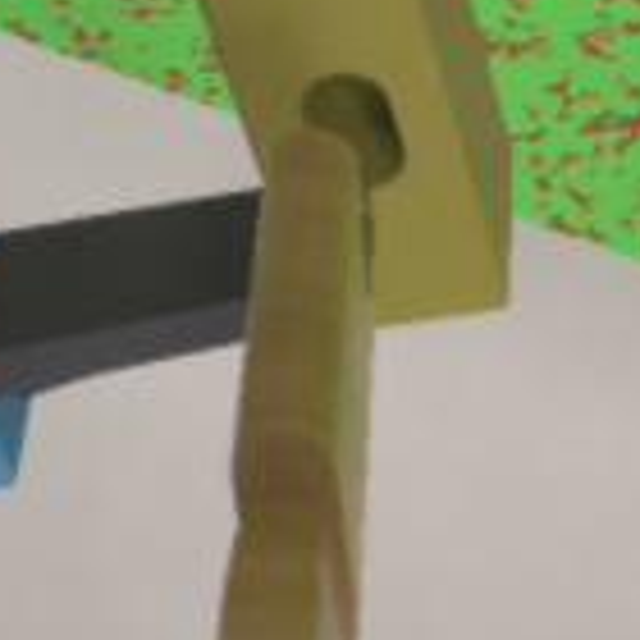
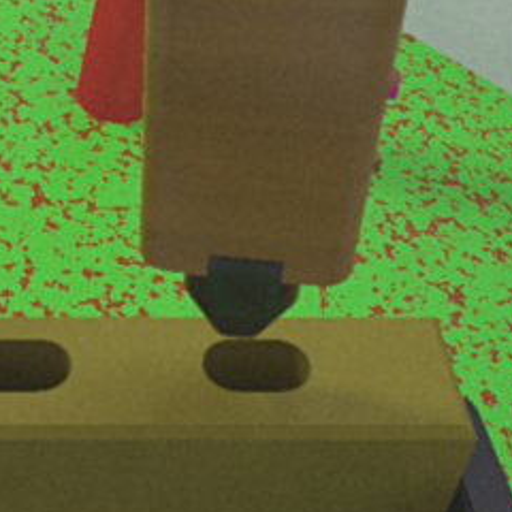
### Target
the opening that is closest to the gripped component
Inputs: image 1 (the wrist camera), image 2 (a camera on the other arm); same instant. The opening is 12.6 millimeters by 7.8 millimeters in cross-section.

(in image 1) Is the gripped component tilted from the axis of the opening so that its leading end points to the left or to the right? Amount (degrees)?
1 degree left
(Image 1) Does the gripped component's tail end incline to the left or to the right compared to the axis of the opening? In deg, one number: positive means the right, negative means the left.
1
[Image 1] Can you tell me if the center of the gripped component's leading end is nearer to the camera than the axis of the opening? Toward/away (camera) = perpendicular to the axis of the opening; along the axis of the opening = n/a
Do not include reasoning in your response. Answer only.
yes
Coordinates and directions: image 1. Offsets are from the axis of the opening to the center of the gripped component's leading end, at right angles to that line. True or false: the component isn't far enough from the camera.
True
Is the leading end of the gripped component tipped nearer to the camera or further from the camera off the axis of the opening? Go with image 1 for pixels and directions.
further
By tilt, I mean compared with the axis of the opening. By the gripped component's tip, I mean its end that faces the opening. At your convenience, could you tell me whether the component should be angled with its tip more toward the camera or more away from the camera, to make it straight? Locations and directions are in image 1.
Toward
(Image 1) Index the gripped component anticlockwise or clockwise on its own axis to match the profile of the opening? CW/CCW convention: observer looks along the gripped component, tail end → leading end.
anticlockwise
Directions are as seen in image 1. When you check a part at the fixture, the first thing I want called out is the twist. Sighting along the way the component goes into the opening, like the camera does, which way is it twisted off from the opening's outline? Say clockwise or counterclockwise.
clockwise
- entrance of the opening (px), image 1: x=353, y=132
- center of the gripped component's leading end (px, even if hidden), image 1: x=329, y=160
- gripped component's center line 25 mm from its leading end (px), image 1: x=312, y=362
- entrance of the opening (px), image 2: x=256, y=364
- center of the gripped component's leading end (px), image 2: x=236, y=326
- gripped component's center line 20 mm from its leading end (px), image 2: x=252, y=189
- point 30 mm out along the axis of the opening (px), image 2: x=292, y=169
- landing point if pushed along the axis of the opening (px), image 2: x=229, y=369
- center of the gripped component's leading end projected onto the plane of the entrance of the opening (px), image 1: x=335, y=104
